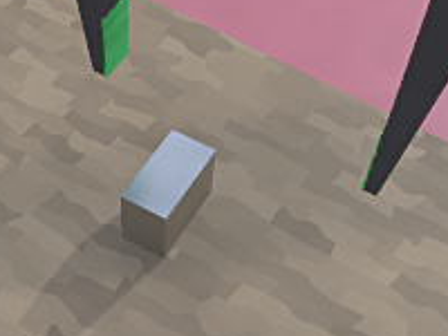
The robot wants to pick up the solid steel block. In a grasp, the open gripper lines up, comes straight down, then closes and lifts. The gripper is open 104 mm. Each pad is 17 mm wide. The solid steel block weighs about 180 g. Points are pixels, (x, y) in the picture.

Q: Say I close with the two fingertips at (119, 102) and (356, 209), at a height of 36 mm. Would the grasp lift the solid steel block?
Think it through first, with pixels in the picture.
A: Way in: clear.
Between the pads: nothing. They close 7 mm short of it.
Answer: No.
